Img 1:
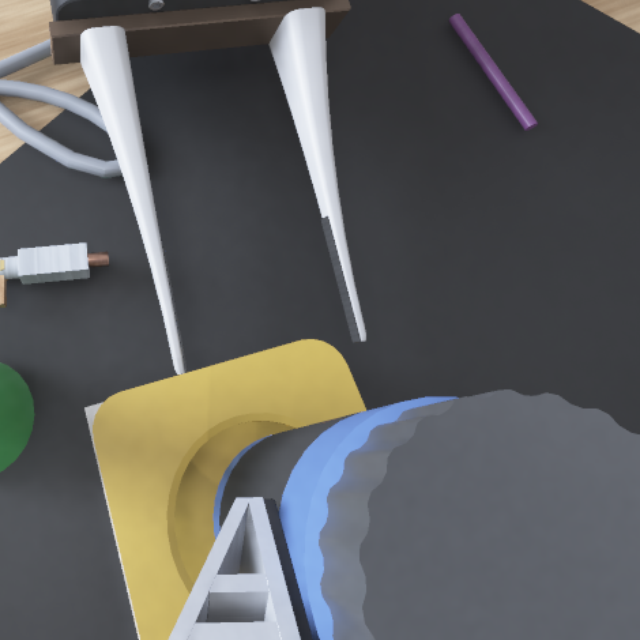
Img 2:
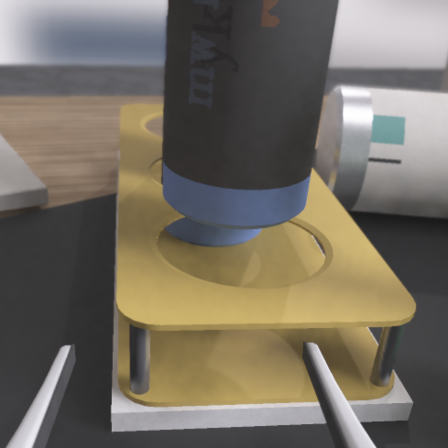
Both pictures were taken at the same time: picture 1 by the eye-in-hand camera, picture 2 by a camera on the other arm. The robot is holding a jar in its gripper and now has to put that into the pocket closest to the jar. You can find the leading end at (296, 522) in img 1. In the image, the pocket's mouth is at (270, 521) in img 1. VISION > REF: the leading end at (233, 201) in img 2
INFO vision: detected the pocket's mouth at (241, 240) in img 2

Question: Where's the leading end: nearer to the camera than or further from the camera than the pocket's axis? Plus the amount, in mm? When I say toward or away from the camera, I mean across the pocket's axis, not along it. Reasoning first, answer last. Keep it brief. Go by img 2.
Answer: Img 2: leading end at (233, 201), pocket at (241, 240)
Img 1: leading end at (296, 522), pocket at (270, 521)
Let g be the gap along the axis, d the offset away from img 2's camera, and s the offset to the right in img 2
s ≈ -3.3 mm
In img 2 it looks 10.8 mm out along the axis: 0.89 g + 0.45 d = 10.8
In img 1 it looks -1.5 mm across the axis (down is positive): 0.93 d + 0.36 s = -1.5
Solving: g = 12.3 mm, d = -0.3 mm
So: nearer, 0.3 mm
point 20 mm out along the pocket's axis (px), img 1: (291, 528)
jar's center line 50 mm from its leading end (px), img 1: (385, 549)
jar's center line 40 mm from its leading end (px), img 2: (247, 50)
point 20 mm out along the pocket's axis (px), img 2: (248, 175)
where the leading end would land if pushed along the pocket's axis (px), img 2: (229, 240)
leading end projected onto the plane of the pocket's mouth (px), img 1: (282, 518)
